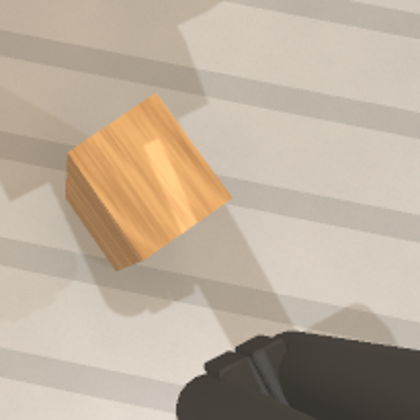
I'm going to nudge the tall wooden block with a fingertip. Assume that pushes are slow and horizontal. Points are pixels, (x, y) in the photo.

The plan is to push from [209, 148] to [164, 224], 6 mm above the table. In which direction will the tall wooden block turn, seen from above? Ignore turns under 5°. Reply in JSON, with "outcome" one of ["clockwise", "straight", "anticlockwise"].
{"outcome": "clockwise"}

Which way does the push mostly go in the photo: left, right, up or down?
down
